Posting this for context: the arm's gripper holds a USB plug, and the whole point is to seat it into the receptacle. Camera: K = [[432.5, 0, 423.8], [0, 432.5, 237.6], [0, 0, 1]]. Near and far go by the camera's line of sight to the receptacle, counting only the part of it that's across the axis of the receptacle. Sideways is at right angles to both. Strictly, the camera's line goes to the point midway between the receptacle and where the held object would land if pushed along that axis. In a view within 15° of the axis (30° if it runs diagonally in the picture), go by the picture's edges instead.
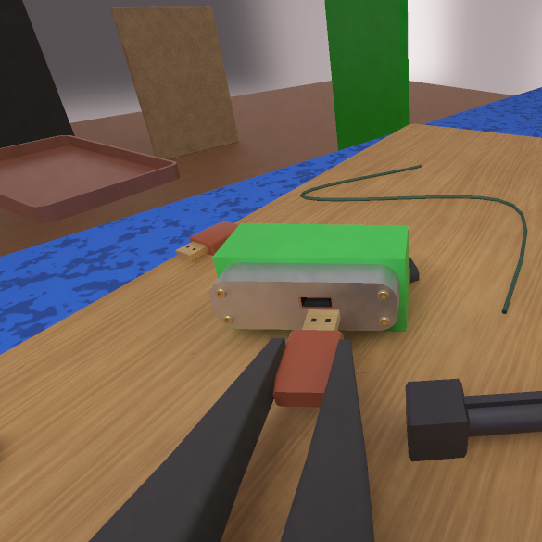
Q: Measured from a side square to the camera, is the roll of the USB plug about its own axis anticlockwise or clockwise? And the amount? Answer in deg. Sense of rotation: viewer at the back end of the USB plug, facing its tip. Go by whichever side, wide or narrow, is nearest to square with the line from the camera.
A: Anticlockwise, 17°

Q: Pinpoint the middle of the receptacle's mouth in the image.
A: (316, 302)

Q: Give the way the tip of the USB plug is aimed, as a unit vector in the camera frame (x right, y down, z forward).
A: [0.01, -0.59, 0.80]

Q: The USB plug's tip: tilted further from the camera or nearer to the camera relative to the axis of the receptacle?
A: Nearer

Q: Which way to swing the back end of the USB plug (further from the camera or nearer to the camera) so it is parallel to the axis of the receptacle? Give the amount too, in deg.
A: Nearer, 7°

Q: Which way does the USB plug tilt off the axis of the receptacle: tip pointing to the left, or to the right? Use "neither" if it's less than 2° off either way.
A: Left

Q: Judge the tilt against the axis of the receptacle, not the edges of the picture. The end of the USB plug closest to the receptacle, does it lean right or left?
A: It leans left.

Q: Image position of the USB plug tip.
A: (324, 313)

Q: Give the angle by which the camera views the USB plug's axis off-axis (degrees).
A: 48°

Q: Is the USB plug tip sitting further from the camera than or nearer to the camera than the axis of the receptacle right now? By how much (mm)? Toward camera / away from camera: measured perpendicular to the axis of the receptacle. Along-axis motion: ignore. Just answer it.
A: Nearer, 2.6 mm

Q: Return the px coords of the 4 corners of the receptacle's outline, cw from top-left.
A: (300, 297), (330, 297), (332, 307), (302, 306)

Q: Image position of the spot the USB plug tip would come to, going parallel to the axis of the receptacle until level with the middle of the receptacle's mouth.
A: (328, 300)

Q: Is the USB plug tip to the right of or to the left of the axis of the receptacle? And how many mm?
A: Right, 4.4 mm

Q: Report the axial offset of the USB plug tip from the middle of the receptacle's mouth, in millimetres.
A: 7.9 mm

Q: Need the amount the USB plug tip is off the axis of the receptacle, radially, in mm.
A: 5.2 mm
